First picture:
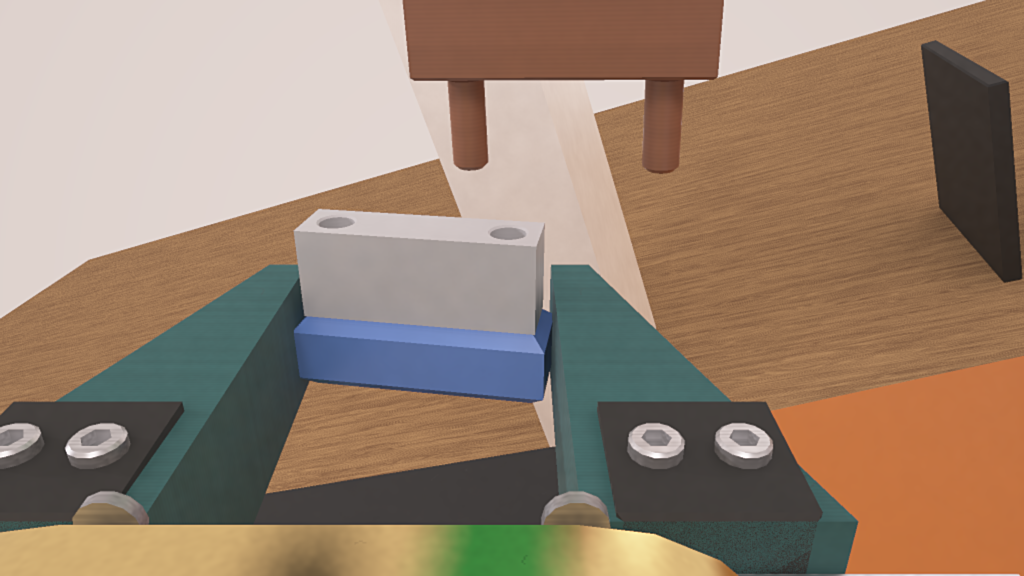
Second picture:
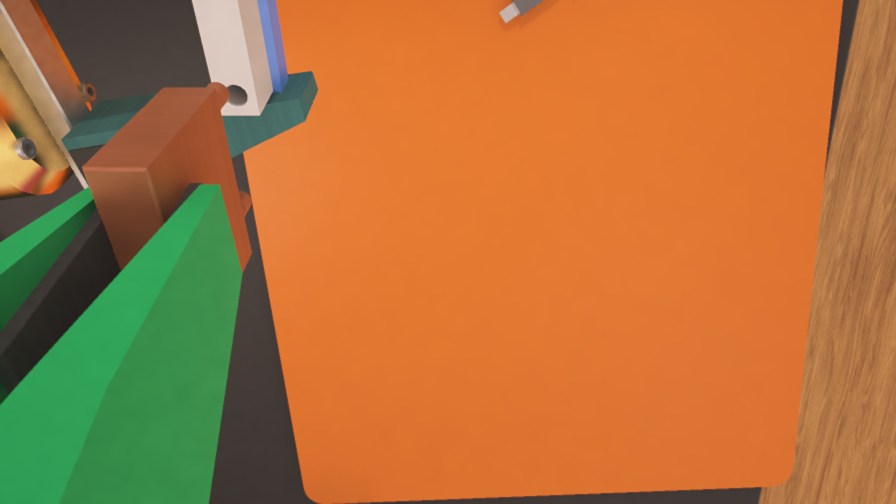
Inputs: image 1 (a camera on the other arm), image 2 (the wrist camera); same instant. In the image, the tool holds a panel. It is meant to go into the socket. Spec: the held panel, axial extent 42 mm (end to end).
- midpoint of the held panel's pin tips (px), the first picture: [563, 168]
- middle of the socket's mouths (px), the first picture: [421, 226]
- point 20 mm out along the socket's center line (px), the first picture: [413, 75]
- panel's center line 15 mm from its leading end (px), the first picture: [562, 45]
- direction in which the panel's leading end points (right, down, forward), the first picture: [0.04, 0.89, 0.45]
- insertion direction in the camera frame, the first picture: [0.00, 0.90, 0.43]
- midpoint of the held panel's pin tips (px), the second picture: [230, 147]
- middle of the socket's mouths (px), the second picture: [223, 39]
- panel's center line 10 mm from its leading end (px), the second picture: [215, 171]
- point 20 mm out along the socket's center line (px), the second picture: [190, 80]
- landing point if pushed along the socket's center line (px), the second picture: [242, 127]
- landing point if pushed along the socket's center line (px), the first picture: [561, 235]
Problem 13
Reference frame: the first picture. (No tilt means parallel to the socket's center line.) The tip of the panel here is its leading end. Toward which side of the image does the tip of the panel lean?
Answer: Right
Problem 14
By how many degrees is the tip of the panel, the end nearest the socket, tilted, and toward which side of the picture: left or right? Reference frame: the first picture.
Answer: 2° to the right
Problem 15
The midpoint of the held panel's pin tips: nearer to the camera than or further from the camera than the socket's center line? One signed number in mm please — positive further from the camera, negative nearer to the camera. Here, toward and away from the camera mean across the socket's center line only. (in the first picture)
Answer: -3.6
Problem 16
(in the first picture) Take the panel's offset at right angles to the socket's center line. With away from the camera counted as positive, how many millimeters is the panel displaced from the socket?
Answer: -3.6 mm
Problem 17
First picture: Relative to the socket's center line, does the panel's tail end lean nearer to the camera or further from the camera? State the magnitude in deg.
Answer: nearer, 1 degree
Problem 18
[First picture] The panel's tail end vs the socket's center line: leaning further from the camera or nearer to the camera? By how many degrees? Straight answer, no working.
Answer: nearer, 1 degree
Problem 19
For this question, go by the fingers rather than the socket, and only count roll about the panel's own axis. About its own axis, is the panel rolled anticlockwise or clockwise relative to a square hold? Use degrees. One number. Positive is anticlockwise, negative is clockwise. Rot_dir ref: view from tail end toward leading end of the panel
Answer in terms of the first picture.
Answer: 0
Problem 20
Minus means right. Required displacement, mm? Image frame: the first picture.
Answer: 18.7 mm
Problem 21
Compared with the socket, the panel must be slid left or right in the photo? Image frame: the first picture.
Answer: Left
